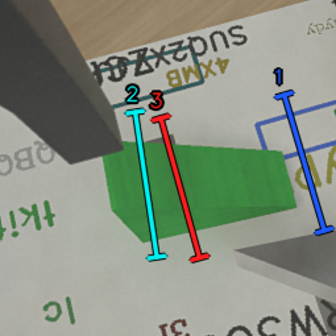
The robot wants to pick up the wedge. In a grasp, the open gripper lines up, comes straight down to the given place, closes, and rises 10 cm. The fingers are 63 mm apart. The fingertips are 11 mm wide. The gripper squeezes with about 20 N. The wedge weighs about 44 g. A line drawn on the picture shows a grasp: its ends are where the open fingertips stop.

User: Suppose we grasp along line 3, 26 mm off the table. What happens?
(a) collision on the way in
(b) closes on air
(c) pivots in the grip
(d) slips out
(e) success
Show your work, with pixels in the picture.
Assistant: Open fingertips: (160, 118) and (199, 257)
Way in: clear.
The fingers overlap it by 9 mm from their tips.
Width at the pads: 27 mm
Once gripped, the pads press on it head-on.
Weight: about 44 g
Center of mass: (186, 190), 2 mm horizontally from the middle of where it's gripped
The pads can hold that.
Answer: e
